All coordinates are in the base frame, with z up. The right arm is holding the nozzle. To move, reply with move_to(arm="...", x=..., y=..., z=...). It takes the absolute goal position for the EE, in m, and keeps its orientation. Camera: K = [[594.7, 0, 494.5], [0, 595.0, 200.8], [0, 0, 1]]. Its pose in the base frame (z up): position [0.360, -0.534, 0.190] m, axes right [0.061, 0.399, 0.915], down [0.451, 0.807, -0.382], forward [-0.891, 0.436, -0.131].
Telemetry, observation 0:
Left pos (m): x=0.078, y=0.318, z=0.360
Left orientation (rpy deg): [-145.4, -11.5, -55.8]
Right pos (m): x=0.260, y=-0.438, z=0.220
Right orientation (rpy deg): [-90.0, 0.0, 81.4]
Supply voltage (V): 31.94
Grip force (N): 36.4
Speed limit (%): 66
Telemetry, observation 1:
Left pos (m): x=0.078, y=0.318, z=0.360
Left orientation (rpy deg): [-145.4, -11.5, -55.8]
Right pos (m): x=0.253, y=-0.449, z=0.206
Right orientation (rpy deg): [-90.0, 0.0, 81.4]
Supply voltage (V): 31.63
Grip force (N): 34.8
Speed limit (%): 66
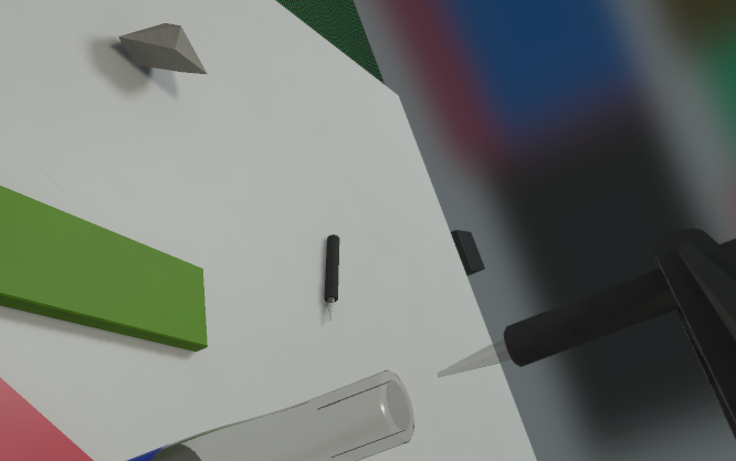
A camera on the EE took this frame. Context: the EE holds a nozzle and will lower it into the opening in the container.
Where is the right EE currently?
x=0.253, y=-0.449, z=0.206
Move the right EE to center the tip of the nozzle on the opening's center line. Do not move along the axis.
move_to(arm="right", x=0.259, y=-0.450, z=0.206)
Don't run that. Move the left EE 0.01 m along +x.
move_to(arm="left", x=0.088, y=0.318, z=0.360)
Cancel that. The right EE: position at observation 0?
x=0.260, y=-0.438, z=0.220
